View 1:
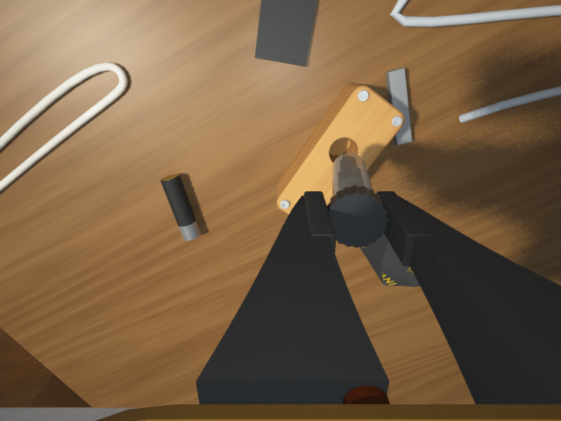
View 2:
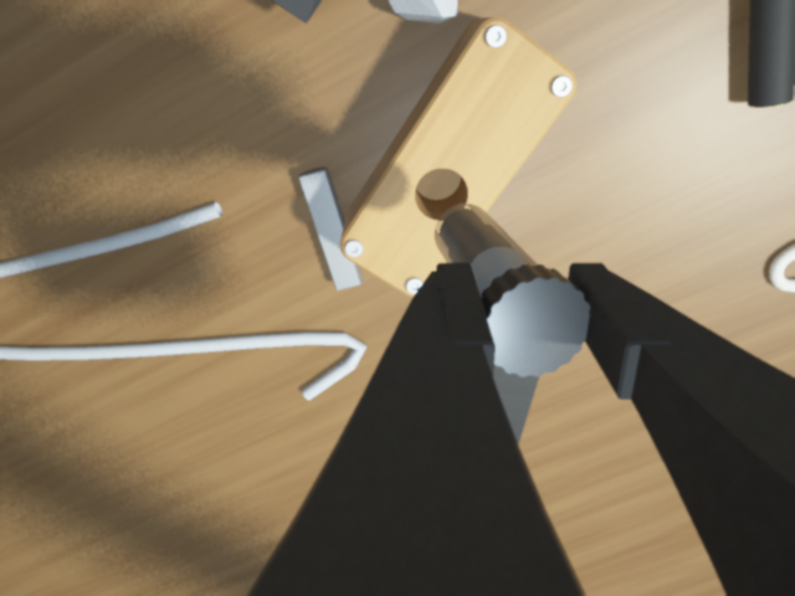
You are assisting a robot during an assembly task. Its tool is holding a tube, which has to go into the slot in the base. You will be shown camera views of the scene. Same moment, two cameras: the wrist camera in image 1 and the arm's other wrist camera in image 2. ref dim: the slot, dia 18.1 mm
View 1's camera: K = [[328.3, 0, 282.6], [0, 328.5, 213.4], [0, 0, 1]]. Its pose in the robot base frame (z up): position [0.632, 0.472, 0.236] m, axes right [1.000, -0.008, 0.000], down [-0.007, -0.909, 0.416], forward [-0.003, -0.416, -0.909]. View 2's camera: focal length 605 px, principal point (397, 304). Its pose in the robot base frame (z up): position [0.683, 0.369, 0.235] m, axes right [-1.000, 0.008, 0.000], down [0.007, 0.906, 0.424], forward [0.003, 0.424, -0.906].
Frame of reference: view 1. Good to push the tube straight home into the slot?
No. Tilt the tube's rear end 8° right, pivoting on its tip. Move the tube 3.6 mm right and 0.7 mm down in the image. Then slide it straight in.
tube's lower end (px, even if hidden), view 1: (348, 168)
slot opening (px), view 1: (343, 152)
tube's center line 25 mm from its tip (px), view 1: (351, 185)
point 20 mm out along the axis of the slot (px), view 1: (349, 160)
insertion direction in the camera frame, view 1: [0.00, -0.42, 0.91]
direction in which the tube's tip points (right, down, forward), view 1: [0.14, -0.42, 0.90]
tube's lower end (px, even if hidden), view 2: (462, 231)
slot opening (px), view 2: (441, 194)
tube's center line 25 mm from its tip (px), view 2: (486, 262)
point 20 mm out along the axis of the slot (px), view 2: (445, 212)
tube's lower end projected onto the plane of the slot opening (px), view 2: (452, 197)
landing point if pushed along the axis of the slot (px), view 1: (337, 150)
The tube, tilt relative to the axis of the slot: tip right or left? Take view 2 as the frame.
left
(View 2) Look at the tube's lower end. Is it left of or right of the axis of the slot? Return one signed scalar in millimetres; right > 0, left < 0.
+3.2
